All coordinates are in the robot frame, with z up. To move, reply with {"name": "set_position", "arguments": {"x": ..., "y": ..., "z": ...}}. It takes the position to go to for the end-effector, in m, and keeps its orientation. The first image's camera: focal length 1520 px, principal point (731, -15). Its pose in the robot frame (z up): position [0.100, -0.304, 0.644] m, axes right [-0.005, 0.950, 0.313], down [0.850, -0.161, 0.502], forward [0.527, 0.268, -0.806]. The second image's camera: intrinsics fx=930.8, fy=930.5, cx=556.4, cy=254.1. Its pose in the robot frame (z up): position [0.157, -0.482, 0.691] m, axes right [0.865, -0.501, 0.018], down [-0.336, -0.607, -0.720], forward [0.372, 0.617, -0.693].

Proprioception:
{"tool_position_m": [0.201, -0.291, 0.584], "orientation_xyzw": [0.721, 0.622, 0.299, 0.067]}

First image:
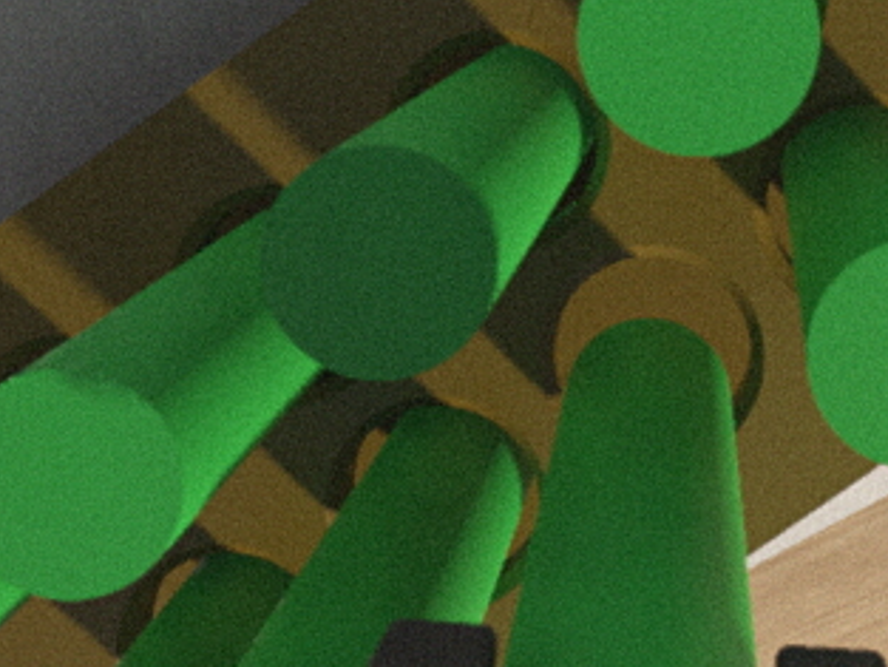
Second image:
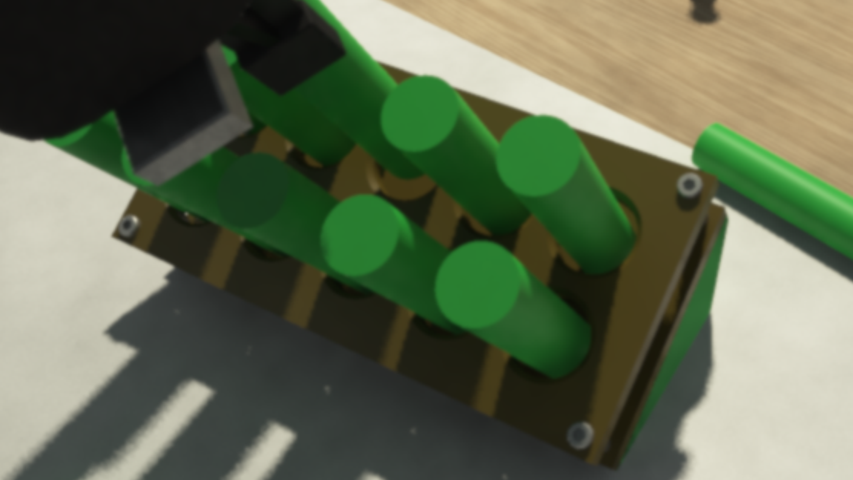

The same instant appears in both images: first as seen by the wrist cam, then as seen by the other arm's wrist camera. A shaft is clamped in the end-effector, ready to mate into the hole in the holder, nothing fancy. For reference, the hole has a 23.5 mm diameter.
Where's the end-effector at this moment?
[0.201, -0.291, 0.584]
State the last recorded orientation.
[0.721, 0.622, 0.299, 0.067]
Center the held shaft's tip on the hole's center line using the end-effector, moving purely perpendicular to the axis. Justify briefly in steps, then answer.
Now at [0.201, -0.291, 0.584]
Move by [-0.003, 0.001, -0.002]
x: 0.201 - 0.003 = 0.198
y: -0.291 + 0.001 = -0.290
z: 0.584 - 0.002 = 0.582
Answer: {"name": "set_position", "arguments": {"x": 0.198, "y": -0.290, "z": 0.582}}
